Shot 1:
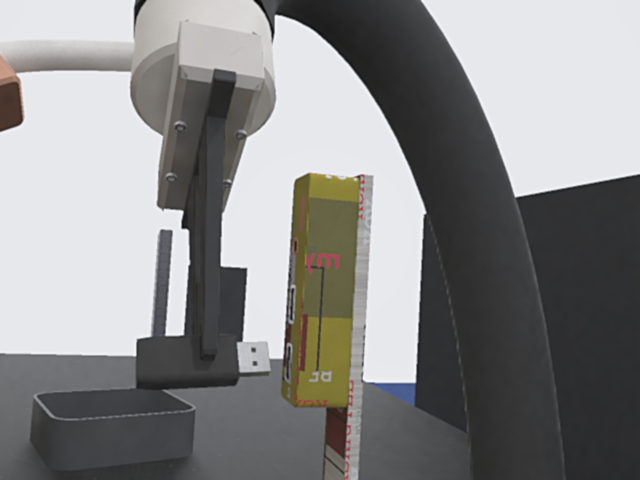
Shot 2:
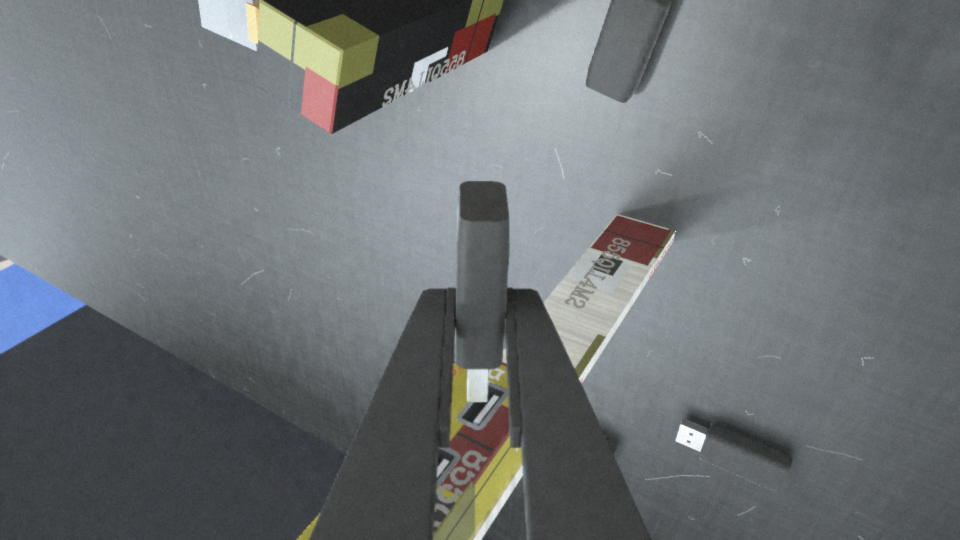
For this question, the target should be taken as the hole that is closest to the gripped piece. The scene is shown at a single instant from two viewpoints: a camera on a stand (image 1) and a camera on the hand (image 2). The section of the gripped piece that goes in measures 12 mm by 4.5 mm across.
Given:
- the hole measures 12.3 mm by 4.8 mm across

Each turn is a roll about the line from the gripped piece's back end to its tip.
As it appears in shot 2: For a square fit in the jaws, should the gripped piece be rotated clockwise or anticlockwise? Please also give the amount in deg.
Clockwise, 1°
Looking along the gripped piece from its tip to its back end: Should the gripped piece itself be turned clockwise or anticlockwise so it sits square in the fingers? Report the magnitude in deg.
Anticlockwise, 1°
